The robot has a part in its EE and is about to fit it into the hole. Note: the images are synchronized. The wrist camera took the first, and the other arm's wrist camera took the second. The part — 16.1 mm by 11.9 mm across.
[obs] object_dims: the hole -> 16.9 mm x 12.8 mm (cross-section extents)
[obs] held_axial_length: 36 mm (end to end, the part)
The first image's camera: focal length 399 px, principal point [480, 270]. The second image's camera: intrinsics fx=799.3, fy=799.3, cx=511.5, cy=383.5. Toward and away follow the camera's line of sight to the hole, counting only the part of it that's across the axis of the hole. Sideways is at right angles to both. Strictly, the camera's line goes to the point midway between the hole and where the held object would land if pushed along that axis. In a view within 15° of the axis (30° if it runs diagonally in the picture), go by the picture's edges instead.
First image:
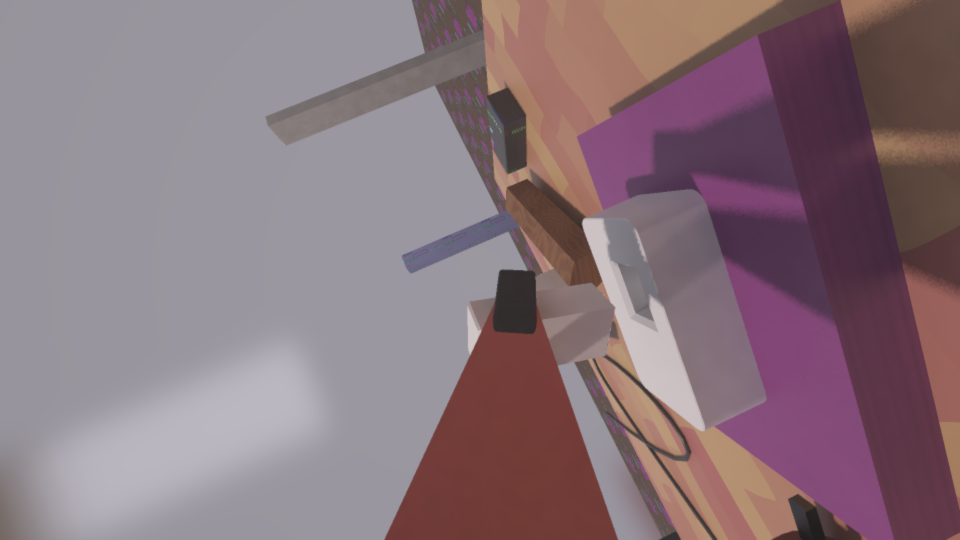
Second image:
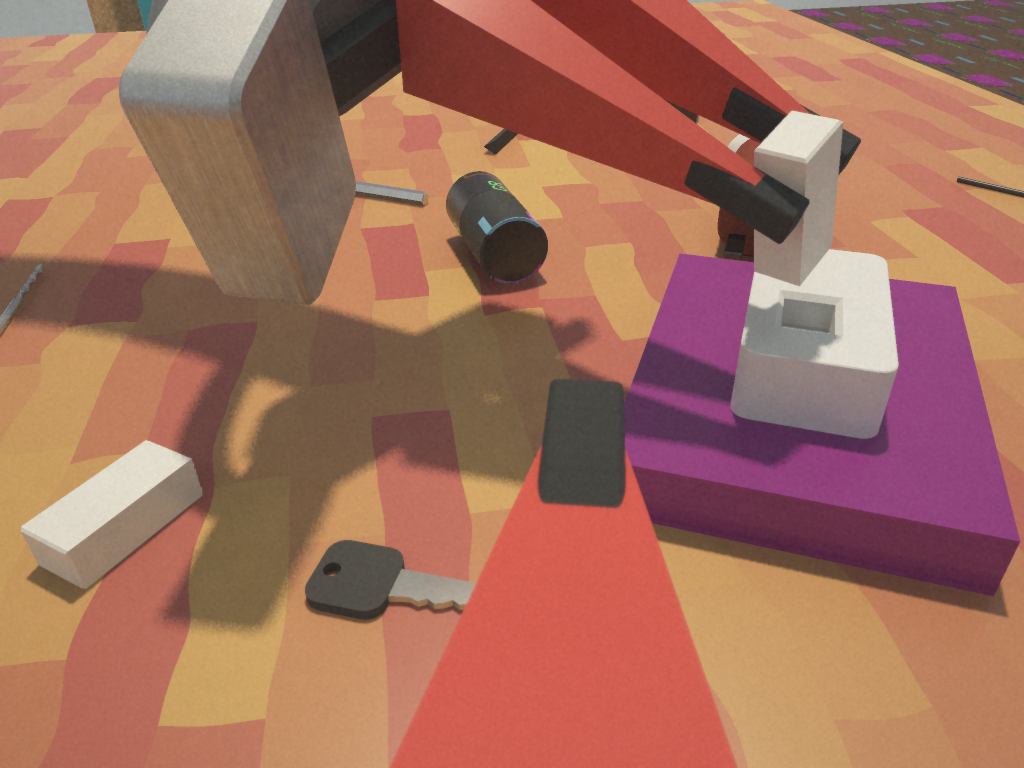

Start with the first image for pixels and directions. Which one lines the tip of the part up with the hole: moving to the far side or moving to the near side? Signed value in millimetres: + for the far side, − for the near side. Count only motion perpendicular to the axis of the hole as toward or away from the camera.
6.0
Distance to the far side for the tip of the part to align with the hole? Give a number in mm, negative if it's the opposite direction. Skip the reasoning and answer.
6.0
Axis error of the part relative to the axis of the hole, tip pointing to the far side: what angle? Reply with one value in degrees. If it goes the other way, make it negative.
13
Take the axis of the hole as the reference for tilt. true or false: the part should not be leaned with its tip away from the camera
true
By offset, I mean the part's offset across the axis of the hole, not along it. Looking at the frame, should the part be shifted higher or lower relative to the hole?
Higher
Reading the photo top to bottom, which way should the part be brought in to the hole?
Toward the top
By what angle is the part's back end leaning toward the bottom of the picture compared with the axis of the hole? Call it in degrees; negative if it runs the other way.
-13
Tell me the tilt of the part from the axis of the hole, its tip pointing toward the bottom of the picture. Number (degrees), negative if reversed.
13
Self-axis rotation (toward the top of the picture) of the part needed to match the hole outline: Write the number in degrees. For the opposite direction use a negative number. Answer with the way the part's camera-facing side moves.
24
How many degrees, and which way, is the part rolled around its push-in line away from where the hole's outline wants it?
24° clockwise.
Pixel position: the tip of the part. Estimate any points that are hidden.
[600, 318]
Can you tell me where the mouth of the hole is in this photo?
[632, 294]
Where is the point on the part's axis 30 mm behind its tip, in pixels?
[494, 337]
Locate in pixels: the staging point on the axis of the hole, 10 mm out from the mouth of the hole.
[601, 308]
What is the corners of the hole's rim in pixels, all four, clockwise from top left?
[612, 265], [633, 270], [653, 326], [630, 315]
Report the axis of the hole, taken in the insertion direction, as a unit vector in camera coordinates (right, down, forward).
[0.91, -0.40, 0.06]
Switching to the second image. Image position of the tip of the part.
[792, 260]
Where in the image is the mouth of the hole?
[809, 311]
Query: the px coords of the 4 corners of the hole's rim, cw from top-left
[785, 293], [836, 299], [836, 331], [781, 324]
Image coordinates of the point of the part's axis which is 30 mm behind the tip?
[797, 157]
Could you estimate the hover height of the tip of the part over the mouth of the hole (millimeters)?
13.3 mm
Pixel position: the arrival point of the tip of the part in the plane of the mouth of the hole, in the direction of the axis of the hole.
[783, 308]
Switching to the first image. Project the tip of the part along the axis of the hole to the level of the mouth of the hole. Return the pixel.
[643, 298]
